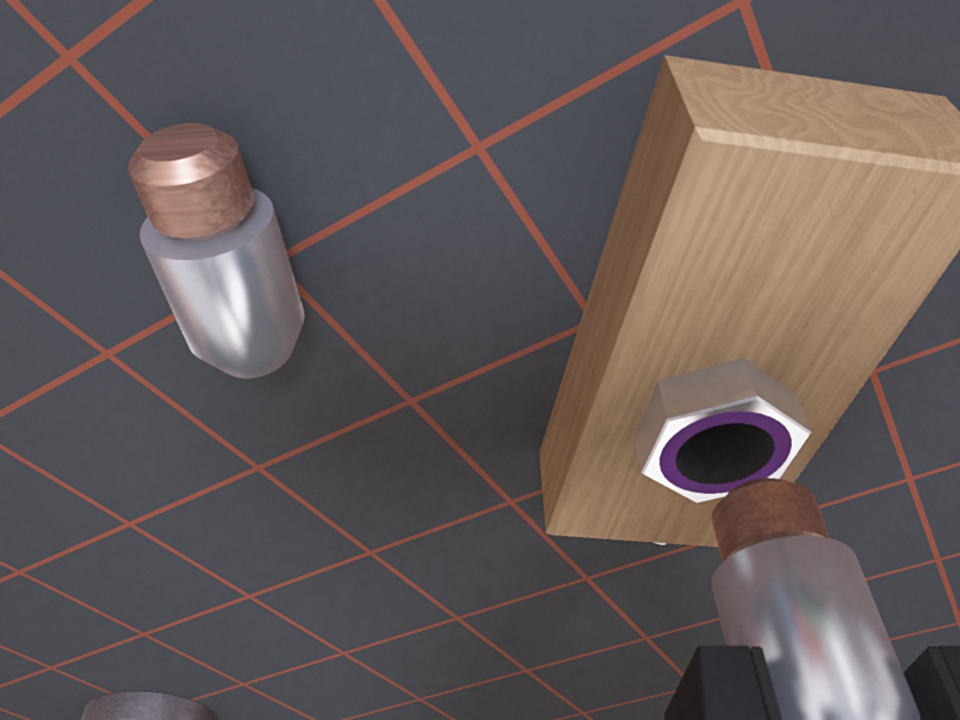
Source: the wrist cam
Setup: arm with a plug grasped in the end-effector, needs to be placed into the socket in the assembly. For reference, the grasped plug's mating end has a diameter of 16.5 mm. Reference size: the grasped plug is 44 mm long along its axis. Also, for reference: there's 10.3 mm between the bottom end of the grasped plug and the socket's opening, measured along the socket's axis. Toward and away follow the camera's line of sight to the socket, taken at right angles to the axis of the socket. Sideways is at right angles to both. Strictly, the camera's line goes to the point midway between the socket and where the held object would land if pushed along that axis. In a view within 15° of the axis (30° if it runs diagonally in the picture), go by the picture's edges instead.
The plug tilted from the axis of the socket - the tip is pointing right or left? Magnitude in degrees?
0°

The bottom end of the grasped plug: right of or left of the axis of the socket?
right

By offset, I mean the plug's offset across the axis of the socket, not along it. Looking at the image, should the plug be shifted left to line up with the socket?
Yes
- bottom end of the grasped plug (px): (758, 499)
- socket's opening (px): (724, 454)
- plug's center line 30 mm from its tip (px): (816, 678)
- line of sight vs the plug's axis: 57°
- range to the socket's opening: 14.3 cm
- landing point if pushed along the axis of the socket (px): (743, 450)
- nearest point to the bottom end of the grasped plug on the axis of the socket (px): (739, 503)
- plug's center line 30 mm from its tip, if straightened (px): (816, 678)
